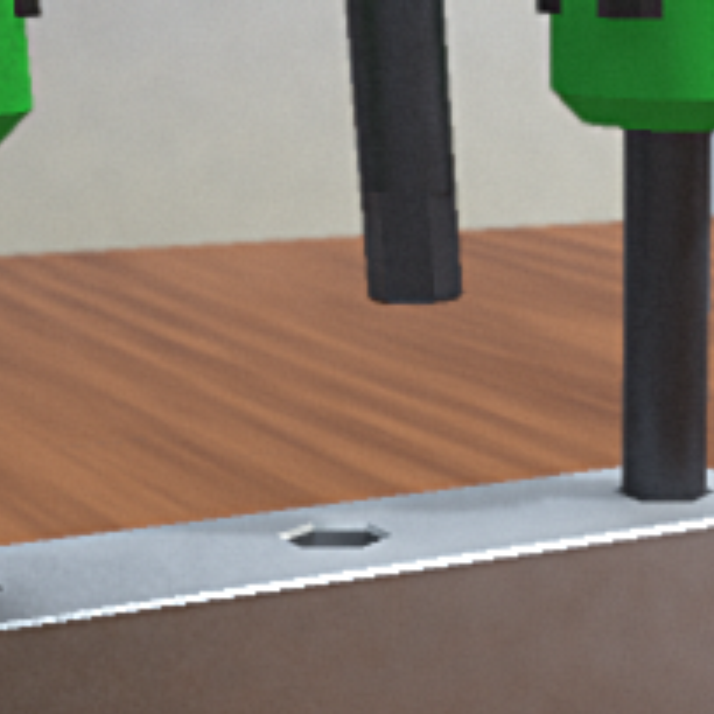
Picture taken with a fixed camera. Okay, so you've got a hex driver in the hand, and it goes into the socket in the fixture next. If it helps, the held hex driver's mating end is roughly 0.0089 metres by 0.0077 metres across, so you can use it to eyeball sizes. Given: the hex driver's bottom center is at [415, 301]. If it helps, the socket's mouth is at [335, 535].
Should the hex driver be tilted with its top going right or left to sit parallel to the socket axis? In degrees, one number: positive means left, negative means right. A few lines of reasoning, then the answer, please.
Bottom at [415, 301]
20 mm back along its center line: [399, 75]
If it were straight, that would be at [409, 76]
The difference has a component of 9.0 px left
At about 11.16 px/mm, that's 9.0 / 11.16 = 0.8 mm
Its top leans asin(0.8 / 20) = 2° that way, so its bottom points right
Final answer: -2
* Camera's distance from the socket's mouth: 21.6 cm
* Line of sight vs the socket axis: 76°
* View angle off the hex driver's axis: 86°
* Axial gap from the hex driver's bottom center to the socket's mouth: 21.7 mm
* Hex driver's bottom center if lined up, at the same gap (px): [325, 305]
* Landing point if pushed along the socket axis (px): [422, 528]
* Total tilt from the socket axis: 5°
